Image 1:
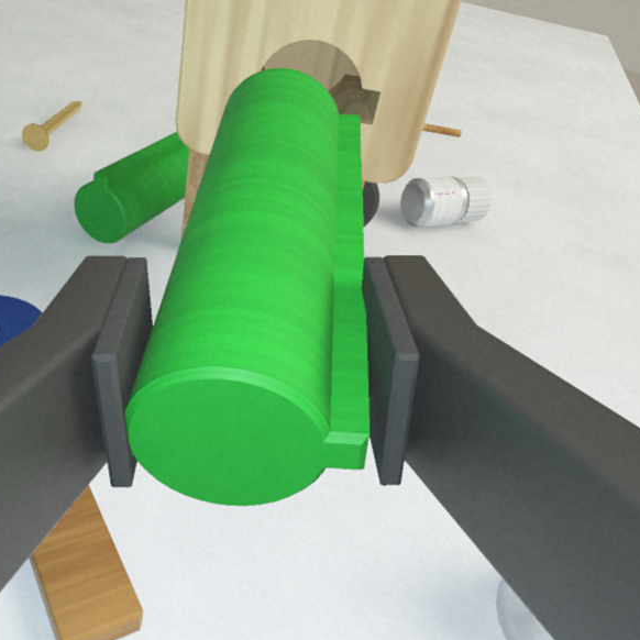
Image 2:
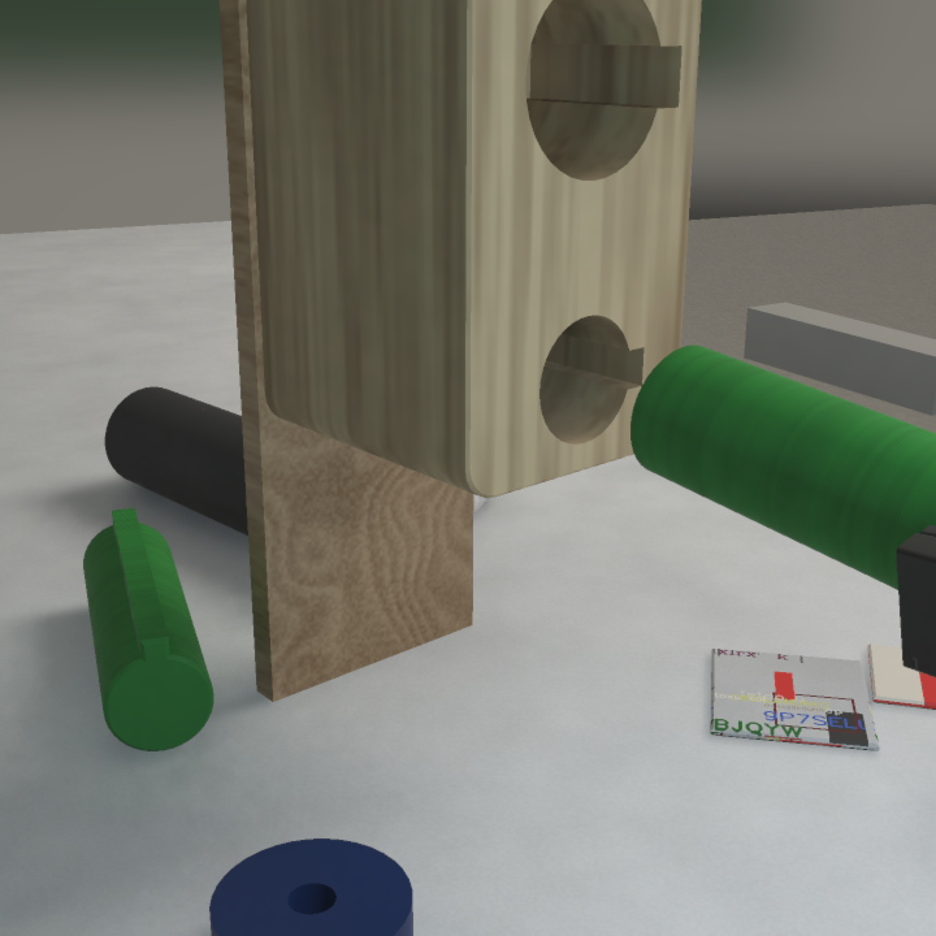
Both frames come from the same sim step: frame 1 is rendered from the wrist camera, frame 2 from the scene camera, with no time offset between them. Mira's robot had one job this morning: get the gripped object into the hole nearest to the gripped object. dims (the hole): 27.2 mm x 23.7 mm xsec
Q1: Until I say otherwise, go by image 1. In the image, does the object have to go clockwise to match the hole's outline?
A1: Yes.

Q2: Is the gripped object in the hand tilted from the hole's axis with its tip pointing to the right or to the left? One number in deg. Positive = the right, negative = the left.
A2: 3

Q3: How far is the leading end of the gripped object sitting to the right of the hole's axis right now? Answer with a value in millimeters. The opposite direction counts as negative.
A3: -5

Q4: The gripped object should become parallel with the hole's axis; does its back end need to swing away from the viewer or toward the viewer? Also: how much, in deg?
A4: Toward, 5 degrees

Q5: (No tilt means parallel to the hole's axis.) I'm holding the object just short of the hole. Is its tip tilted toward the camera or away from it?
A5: Toward the camera.

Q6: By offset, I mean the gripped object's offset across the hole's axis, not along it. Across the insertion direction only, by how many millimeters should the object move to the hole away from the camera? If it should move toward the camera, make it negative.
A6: +3 mm

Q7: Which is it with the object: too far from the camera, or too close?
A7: Too close to the camera, 3 mm.
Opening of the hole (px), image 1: (308, 96)
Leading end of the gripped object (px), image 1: (281, 124)
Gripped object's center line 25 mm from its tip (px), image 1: (269, 192)
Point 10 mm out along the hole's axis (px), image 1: (309, 111)
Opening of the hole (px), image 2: (586, 380)
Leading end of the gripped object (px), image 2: (674, 408)
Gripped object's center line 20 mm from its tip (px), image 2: (771, 449)
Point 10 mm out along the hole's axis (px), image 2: (628, 391)
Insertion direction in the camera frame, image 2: [-0.66, -0.25, 0.71]
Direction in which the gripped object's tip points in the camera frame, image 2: [-0.63, -0.35, 0.69]
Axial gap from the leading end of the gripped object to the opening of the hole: 25 mm
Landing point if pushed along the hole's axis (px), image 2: (564, 377)
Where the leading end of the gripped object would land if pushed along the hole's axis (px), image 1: (283, 85)

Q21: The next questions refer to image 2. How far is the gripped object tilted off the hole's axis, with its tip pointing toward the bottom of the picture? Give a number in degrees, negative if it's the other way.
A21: -6

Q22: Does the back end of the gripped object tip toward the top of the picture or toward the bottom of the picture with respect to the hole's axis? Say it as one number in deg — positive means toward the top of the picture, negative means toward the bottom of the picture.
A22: -6

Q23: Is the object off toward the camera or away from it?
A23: toward

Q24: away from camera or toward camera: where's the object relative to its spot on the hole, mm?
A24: toward camera, 6 mm
